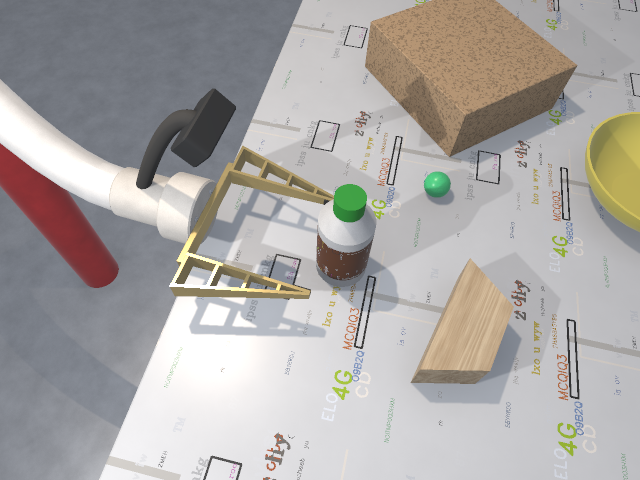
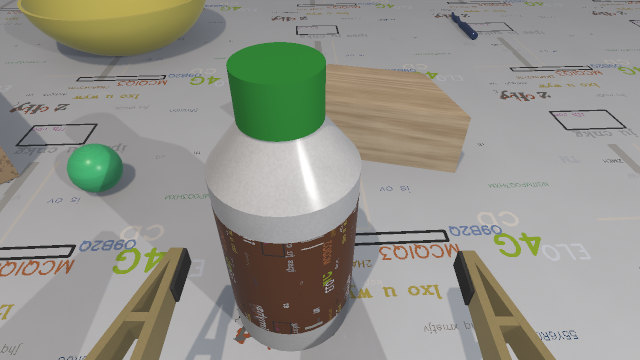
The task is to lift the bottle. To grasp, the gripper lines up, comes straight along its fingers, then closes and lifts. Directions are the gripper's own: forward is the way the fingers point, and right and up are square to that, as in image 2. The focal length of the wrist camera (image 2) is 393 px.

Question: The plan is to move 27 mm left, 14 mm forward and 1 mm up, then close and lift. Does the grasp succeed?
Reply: Yes

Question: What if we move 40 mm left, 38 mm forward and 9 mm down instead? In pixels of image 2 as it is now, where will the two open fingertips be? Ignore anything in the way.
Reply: (129, 199) and (342, 202)
